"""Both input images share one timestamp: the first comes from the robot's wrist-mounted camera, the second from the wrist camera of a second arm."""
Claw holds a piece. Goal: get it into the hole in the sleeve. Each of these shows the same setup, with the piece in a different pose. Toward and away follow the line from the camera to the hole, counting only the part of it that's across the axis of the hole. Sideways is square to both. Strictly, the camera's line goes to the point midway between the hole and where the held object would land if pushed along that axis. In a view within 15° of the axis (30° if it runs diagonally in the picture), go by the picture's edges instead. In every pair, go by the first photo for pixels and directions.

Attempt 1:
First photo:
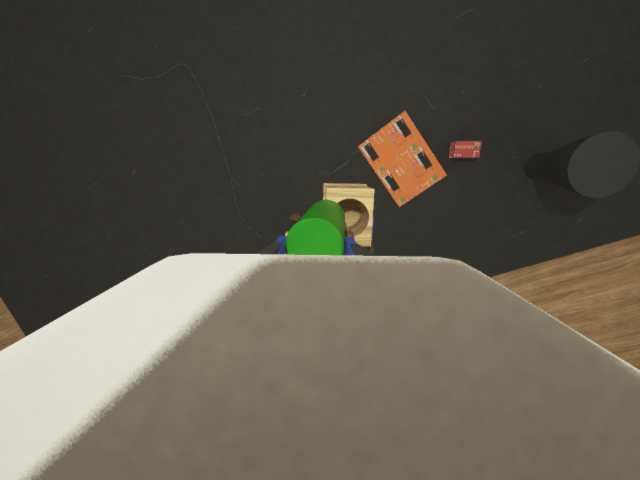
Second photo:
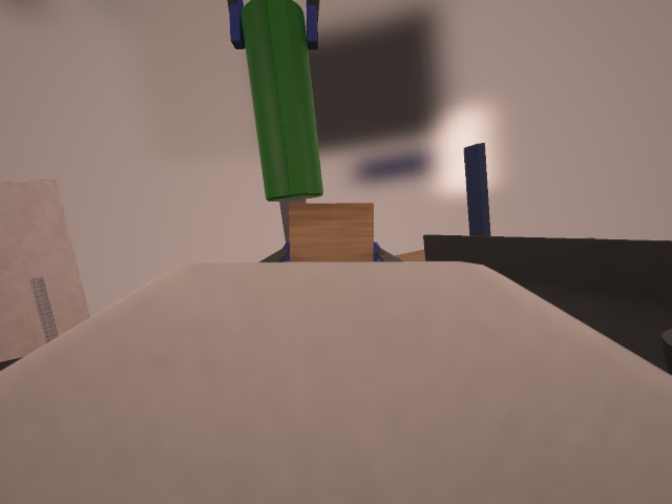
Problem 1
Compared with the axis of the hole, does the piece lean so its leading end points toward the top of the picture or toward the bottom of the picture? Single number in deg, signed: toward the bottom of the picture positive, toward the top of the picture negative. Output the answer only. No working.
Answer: 0
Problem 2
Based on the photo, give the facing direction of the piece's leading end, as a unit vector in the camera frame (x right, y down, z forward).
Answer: [0.09, -0.24, 0.97]

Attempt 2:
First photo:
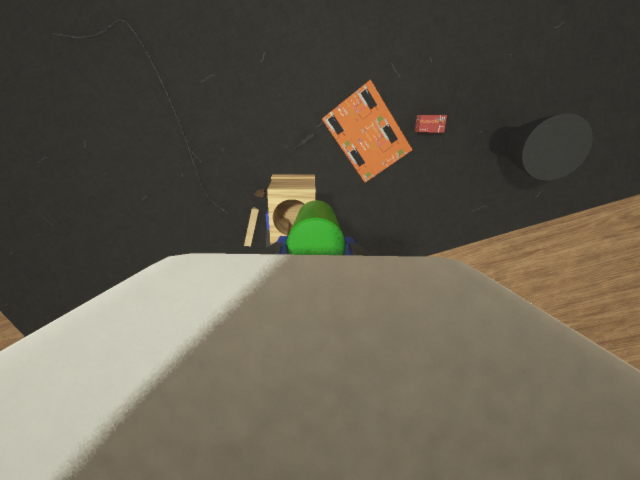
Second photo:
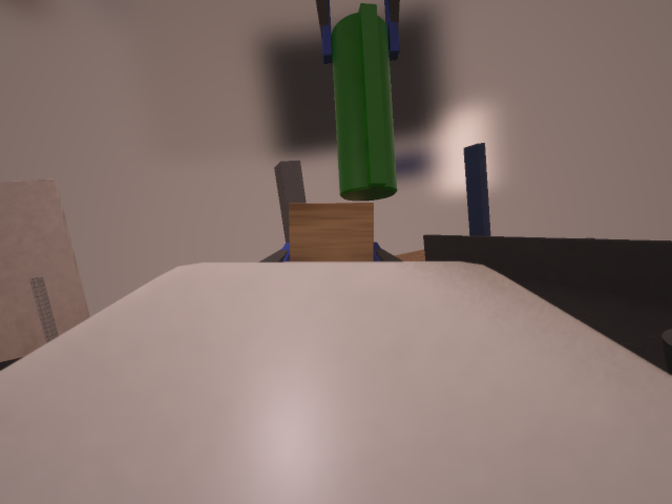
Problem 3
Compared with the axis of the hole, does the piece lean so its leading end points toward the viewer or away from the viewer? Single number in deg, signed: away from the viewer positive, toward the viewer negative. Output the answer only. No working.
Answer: 9
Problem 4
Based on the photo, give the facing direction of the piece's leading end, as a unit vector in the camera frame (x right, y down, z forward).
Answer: [-0.01, -0.24, 0.97]

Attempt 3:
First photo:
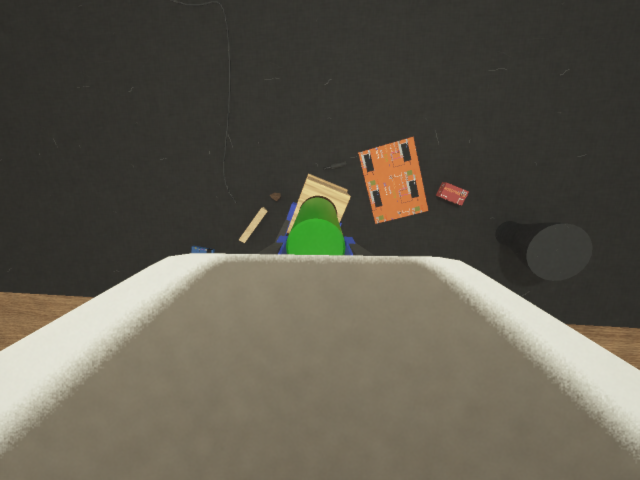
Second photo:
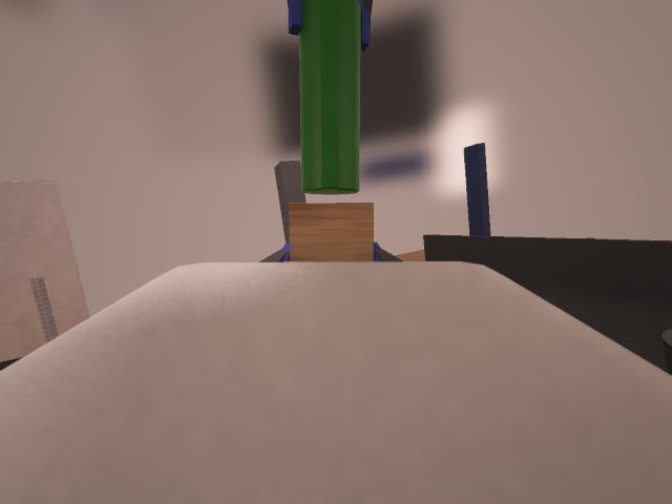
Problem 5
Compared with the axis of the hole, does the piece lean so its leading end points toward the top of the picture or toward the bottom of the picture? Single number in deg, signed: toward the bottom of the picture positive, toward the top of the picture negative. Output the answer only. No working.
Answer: 0
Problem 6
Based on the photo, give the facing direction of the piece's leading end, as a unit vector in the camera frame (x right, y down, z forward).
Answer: [0.00, -0.27, 0.96]

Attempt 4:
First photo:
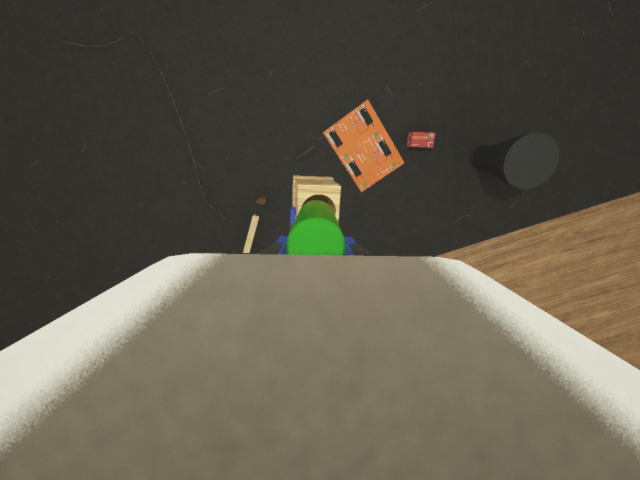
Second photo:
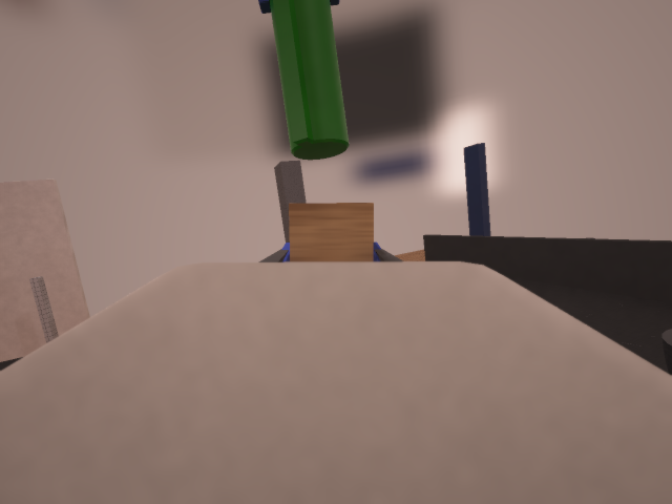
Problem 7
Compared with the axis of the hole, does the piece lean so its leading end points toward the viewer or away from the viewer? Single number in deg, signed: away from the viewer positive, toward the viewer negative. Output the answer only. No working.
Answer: 8
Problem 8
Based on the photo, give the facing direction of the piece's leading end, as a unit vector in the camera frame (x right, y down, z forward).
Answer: [-0.01, -0.24, 0.97]
